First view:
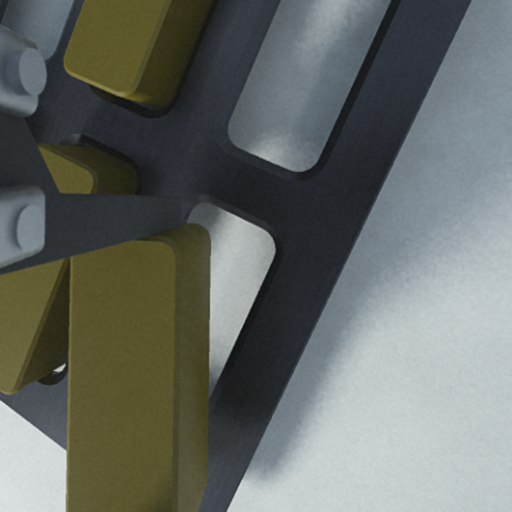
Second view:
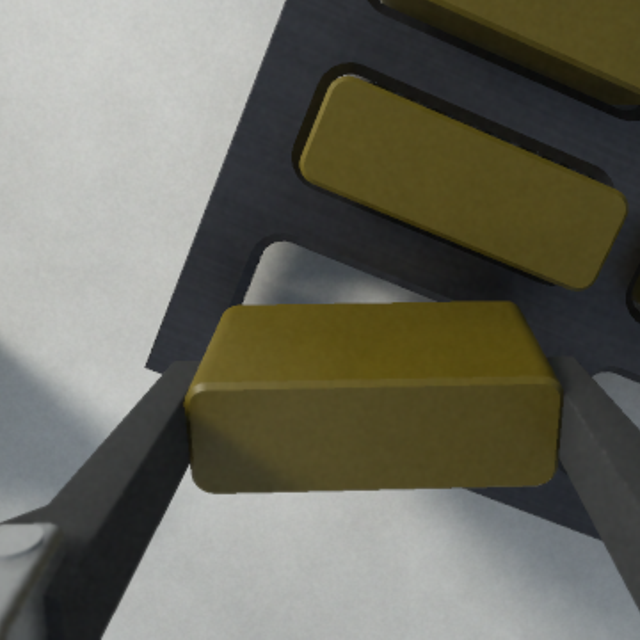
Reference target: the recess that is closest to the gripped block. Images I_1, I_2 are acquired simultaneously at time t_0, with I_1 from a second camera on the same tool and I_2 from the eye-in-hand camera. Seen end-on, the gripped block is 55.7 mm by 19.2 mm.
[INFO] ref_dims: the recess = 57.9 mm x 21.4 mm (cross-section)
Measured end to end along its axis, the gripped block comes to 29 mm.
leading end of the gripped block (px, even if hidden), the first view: (164, 354)
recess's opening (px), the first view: (183, 333)
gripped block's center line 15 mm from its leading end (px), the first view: (144, 378)
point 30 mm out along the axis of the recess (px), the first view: (123, 378)
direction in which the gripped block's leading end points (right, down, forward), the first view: [0.29, 0.02, 0.96]
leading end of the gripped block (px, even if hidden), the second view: (373, 348)
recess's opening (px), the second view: (384, 339)
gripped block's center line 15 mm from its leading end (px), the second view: (374, 390)
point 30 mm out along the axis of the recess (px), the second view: (388, 403)
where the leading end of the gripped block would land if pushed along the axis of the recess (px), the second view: (372, 333)
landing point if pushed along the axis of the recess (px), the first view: (178, 343)
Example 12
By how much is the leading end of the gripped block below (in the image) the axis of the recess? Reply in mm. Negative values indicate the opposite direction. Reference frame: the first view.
2.2
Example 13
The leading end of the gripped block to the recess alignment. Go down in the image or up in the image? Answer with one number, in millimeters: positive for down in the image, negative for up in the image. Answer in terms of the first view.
-2.2
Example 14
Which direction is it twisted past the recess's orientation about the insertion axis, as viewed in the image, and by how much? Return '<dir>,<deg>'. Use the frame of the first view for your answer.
counterclockwise,23
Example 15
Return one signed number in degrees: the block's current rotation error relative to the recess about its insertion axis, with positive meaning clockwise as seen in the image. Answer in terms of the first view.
-23
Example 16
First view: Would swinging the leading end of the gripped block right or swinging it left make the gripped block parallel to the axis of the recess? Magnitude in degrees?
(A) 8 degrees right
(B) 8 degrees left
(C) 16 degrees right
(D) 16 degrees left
A
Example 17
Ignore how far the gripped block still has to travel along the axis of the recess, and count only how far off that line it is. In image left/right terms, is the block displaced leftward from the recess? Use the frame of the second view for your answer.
Yes
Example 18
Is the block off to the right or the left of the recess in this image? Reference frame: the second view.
The left
